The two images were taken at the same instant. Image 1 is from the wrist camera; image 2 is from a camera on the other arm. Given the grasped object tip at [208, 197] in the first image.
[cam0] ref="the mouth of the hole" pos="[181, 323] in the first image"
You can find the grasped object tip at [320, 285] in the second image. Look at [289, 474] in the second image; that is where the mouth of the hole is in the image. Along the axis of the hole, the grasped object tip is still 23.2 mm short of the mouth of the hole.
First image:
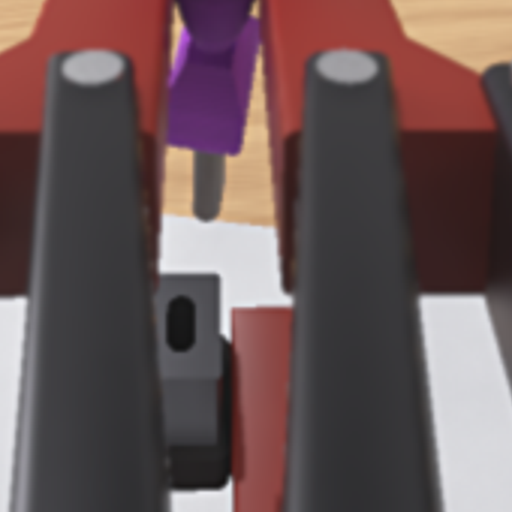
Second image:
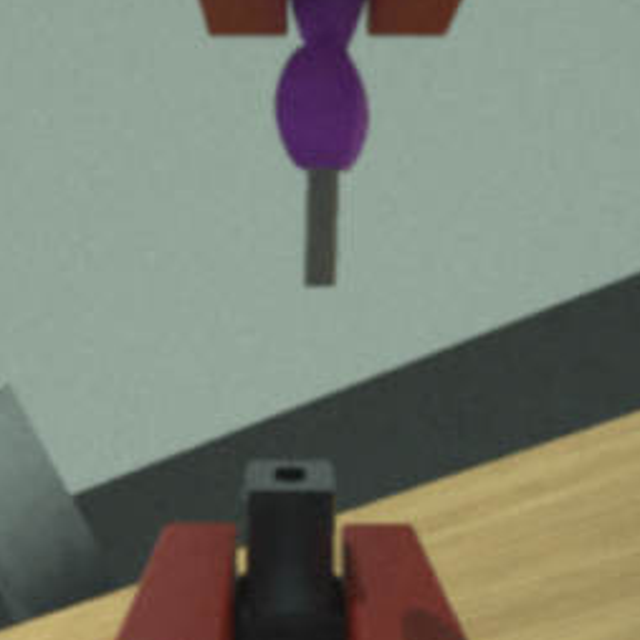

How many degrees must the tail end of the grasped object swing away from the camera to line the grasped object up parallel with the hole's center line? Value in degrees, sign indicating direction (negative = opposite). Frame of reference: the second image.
1
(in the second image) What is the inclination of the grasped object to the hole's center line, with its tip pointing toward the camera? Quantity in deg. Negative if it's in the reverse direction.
-1
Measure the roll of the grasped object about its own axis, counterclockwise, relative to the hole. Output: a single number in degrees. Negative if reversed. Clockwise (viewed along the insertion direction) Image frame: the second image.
-9
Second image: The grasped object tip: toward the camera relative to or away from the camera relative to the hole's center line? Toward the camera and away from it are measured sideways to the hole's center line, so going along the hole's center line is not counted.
Away
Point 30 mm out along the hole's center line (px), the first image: [178, 169]
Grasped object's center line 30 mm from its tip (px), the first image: [214, 20]
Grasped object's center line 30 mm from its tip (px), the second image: [326, 30]
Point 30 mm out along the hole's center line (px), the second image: [290, 228]
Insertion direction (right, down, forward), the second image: [0.00, 0.99, 0.13]
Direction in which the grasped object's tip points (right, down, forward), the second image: [-0.02, 0.99, 0.14]
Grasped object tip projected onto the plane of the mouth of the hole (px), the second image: [319, 471]
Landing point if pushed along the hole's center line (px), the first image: [208, 313]
